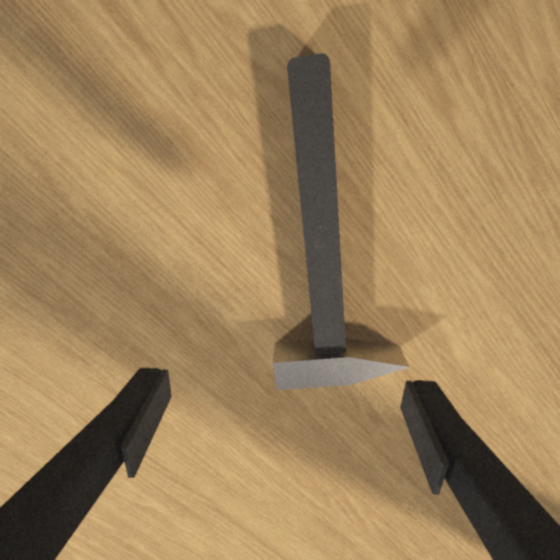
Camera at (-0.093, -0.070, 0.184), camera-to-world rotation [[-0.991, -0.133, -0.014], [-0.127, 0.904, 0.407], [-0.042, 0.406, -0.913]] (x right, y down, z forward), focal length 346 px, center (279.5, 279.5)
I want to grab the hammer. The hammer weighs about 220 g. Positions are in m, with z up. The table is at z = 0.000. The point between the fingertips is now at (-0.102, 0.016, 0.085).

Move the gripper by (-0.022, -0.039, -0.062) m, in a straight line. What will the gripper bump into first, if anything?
Nothing

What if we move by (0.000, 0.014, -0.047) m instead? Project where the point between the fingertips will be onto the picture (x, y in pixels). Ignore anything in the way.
(284, 344)

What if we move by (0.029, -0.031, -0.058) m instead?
(237, 245)

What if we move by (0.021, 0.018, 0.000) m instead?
(223, 417)

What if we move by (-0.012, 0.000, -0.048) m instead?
(312, 323)

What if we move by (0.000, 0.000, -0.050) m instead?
(288, 318)

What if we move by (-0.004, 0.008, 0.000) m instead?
(292, 406)

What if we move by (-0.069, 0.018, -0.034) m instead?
(425, 385)
